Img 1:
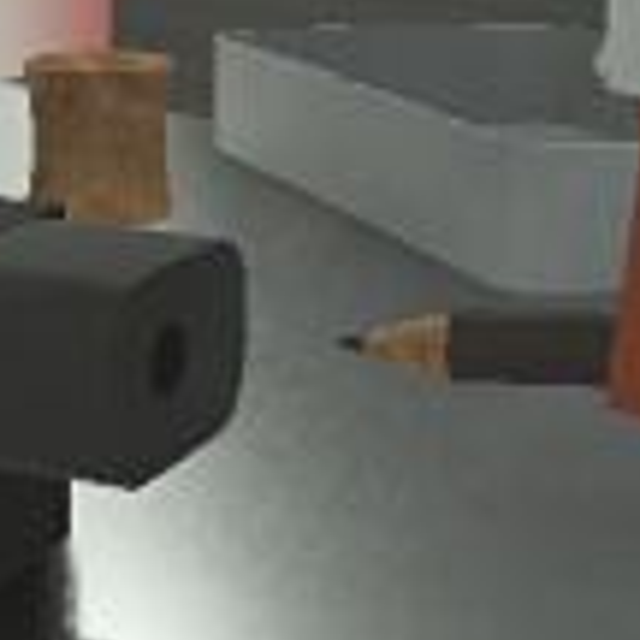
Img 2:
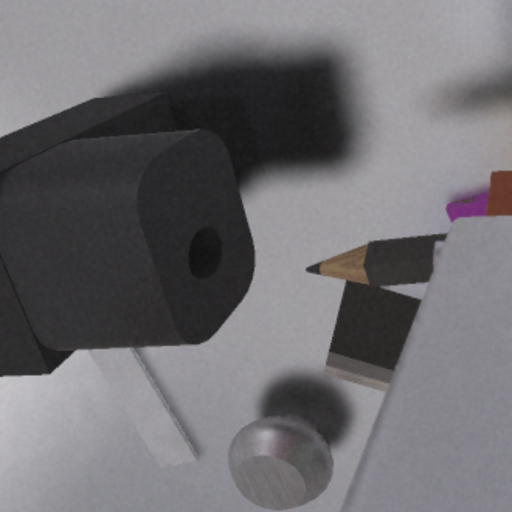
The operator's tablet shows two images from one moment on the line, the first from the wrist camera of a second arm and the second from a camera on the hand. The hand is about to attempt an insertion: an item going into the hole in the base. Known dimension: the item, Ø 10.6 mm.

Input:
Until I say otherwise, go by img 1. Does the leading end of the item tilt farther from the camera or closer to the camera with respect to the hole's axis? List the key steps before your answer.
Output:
If it were straight, the item would be seen about 69° from end-on
It's seen about 74° from end-on
Its tail end leans 74 - 69 = 5° farther from the camera, so its leading end points closer to the camera
Final answer: closer

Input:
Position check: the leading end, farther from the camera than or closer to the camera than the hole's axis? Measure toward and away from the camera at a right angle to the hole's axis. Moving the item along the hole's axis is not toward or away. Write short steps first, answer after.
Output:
Img 1: leading end at (339, 342), hole at (168, 359)
Img 2: leading end at (307, 269), hole at (205, 252)
Let g be the gap along the axis, d the offset away from img 1's camera, and s the offset downward in img 1
s ≈ -6.2 mm
In img 1 it looks 23.4 mm out along the axis: 0.9 g + 0.43 d + 0.01 s = 23.4
In img 2 it looks 4.8 mm across the axis (down is positive): -0.97 d - 0.23 s = 4.8
Solving: g = 27.7 mm, d = -3.5 mm
Final answer: closer

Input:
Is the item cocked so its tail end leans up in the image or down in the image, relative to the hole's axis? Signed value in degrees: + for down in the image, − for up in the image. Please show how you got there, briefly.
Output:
Leading end at (339, 342)
30 mm back along its center line: (548, 347)
If it were straight, that would be at (542, 375)
The difference has a component of 28.4 px up in the image
At about 7.25 px/mm, that's 28.4 / 7.25 = 3.9 mm
Its tail end leans asin(3.9 / 30) = 7° that way, so its leading end points down in the image
Final answer: -7

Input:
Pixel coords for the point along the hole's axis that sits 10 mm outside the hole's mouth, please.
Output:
(229, 369)

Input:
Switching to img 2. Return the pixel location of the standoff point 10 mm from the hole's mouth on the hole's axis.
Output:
(246, 250)

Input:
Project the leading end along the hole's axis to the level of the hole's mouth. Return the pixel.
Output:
(188, 276)

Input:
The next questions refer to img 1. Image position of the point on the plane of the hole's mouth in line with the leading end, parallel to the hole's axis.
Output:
(164, 317)
